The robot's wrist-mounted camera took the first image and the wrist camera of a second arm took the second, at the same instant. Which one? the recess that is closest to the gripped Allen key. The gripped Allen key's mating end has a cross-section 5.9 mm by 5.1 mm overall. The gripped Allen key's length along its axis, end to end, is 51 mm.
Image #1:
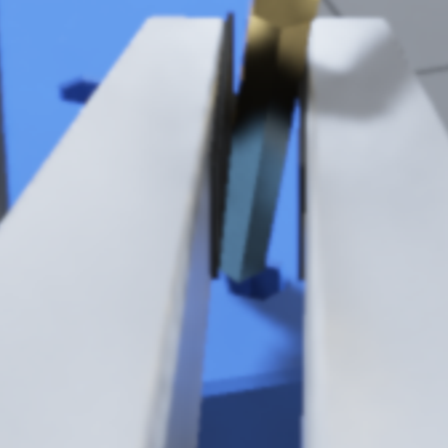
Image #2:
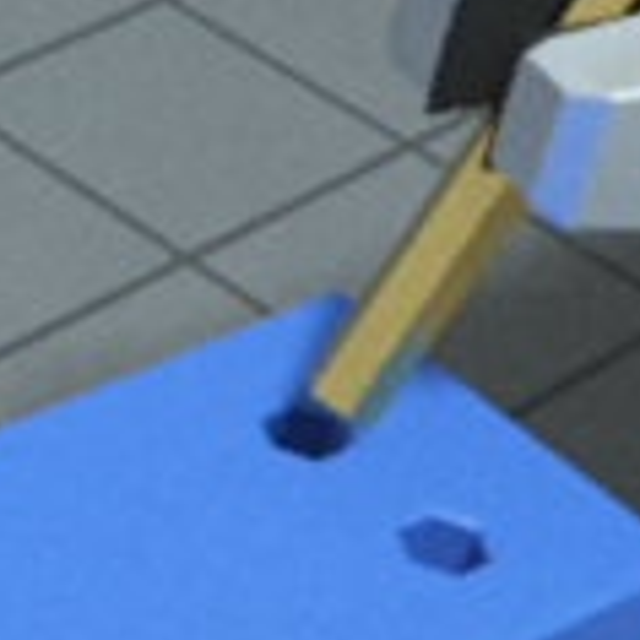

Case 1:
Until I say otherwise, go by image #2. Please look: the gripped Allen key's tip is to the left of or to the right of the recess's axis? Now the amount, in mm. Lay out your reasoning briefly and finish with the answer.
Bottom at (336, 406), recess at (305, 429)
Gap along the axis ≈ 3.1 mm
Pushed straight in, it lands at (326, 440)
Its miss has a component of 23.1 px to the right
Scale that way ≈ 14.4 px/mm
Offset = 23.1 / 14.4 = 1.6 mm
Answer: Right, 1.6 mm

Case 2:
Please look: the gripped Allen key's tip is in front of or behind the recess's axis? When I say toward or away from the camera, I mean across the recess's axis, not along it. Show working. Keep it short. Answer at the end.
Image #2: bottom at (336, 406), recess at (305, 429)
Image #1: bottom at (240, 255), recess at (256, 277)
Let g be the gap along the axis, d the offset away from image #2's camera, and s the offset to the right in image #2
s ≈ 1.6 mm
In image #2 it looks 2.1 mm out along the axis: 0.8 g + 0.6 d = 2.1
In image #1 it looks 2.1 mm out along the axis: 0.81 g - 0.4 d - 0.42 s = 2.1
Solving: g = 3.1 mm, d = -0.6 mm
Answer: In front

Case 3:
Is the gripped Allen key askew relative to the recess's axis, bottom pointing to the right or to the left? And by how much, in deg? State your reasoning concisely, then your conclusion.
Bottom at (336, 406)
30 mm back along its center line: (591, 31)
If it were straight, that would be at (448, 36)
The difference has a component of 140.6 px to the right
At about 15.89 px/mm, that's 140.6 / 15.89 = 8.8 mm
Its top leans asin(8.8 / 30) = 17° that way, so its bottom points to the left
Answer: Left, 17 degrees

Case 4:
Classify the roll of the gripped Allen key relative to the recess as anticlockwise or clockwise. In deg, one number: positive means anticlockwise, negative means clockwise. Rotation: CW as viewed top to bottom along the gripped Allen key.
-13

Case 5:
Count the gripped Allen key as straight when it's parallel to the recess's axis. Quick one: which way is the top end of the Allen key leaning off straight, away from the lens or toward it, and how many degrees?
Away from the lens, 25°

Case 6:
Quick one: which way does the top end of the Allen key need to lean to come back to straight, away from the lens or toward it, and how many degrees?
Toward the lens, 25°
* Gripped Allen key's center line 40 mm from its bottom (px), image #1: (277, 30)
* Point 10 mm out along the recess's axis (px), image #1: (255, 189)
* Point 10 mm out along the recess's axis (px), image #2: (338, 316)
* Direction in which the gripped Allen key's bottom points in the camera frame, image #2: [-0.47, 0.79, 0.38]
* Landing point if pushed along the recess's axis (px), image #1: (240, 282)
